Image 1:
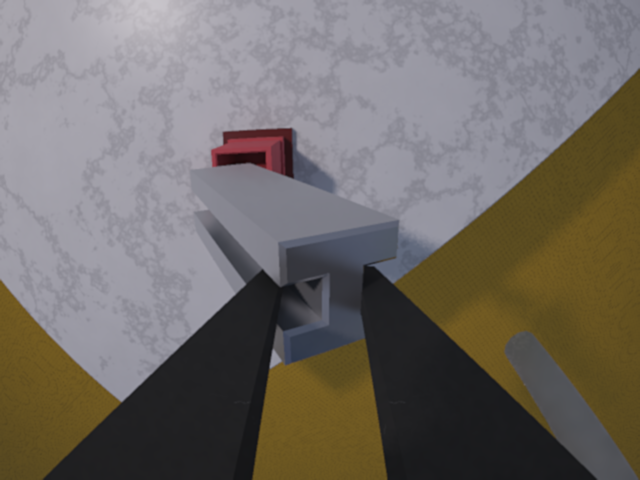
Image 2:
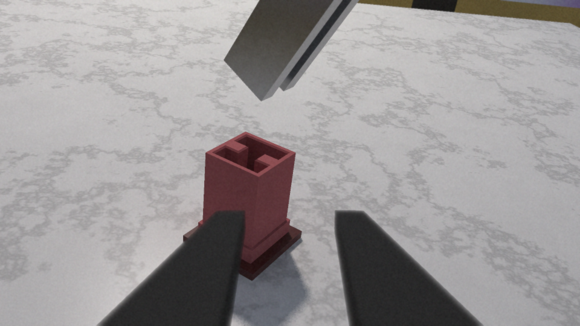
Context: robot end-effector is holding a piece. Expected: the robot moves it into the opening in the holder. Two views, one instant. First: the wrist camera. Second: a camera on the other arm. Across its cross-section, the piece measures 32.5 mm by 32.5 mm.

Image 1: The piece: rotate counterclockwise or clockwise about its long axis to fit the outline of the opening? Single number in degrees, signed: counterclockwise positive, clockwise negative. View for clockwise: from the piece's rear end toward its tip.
1.1
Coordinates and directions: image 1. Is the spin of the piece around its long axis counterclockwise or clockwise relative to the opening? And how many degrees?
clockwise, 1.1°
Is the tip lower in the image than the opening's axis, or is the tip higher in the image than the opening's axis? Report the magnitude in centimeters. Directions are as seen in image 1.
lower, 0.01 cm
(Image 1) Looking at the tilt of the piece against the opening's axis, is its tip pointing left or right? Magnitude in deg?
left, 29.0°
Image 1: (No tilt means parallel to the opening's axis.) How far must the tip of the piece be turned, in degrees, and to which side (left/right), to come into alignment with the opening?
29.0 degrees, right
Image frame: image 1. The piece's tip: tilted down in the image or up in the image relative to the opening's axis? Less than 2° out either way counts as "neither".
neither
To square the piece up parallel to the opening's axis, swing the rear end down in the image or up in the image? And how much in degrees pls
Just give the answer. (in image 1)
down, 0.1°
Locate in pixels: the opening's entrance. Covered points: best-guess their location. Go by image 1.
[242, 178]
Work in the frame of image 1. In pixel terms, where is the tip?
[221, 196]
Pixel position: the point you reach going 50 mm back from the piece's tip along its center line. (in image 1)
[251, 220]
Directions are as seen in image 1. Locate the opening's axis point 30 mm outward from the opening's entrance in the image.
[231, 187]
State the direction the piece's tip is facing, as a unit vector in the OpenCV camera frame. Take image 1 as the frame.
[-0.48, -0.29, 0.83]
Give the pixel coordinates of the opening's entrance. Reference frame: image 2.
[251, 152]
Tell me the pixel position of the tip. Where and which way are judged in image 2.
[258, 75]
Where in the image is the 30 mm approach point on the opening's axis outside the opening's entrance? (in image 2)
[255, 109]
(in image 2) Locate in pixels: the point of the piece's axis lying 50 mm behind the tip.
[303, 10]
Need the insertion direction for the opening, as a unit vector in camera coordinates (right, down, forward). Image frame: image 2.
[-0.12, 0.86, 0.50]
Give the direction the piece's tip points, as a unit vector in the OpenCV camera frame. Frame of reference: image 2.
[-0.50, 0.58, 0.65]
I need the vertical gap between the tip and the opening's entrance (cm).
5.20 cm
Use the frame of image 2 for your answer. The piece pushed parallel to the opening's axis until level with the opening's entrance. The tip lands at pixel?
[251, 152]
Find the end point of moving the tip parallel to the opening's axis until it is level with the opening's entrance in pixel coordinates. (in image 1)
[242, 178]
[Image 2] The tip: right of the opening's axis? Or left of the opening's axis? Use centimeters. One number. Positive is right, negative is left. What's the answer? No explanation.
-0.01
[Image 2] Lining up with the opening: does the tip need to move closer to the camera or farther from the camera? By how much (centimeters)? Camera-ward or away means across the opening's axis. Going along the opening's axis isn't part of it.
farther, 0.01 cm
